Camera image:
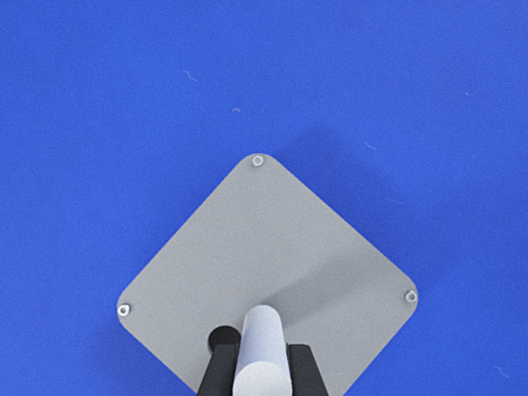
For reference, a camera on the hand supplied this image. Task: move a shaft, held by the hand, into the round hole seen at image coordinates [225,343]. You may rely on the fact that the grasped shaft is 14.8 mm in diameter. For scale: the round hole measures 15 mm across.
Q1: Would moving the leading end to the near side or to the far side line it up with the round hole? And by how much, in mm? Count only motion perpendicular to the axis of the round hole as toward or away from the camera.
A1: 12.0 mm to the far side

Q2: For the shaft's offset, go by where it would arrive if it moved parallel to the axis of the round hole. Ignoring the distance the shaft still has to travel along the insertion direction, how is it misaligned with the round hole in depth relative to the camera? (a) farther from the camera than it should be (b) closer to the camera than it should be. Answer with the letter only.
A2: b

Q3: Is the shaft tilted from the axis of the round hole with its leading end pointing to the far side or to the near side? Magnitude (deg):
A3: 0°

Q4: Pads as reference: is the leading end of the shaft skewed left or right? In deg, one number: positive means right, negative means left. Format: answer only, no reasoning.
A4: 0

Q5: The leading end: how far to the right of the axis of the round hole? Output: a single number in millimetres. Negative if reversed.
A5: 13.9
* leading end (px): (262, 323)
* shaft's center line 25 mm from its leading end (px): (262, 349)
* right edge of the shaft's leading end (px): (280, 326)
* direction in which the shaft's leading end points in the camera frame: [0.00, 0.04, 1.00]
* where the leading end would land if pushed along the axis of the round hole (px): (262, 319)
